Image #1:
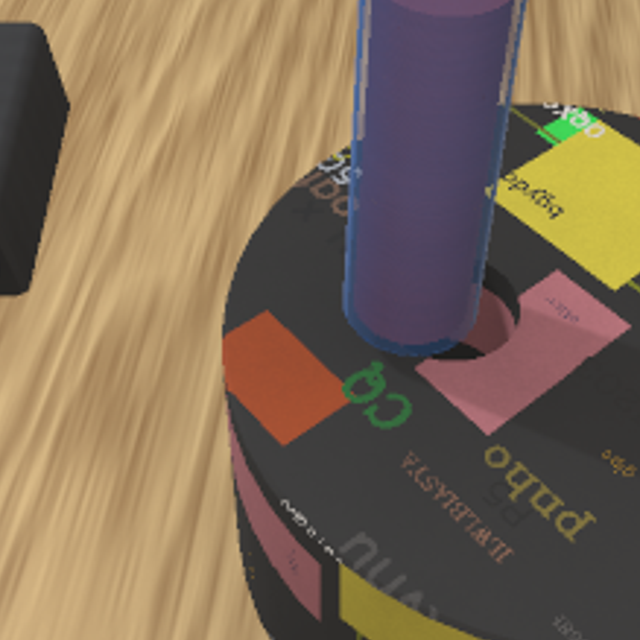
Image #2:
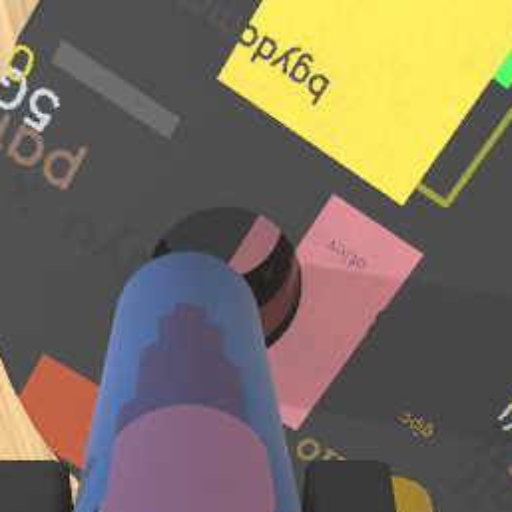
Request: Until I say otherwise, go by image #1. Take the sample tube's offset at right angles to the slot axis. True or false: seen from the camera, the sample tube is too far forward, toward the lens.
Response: True
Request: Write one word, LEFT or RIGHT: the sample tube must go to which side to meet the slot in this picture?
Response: RIGHT
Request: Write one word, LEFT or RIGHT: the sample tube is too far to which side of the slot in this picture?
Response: LEFT
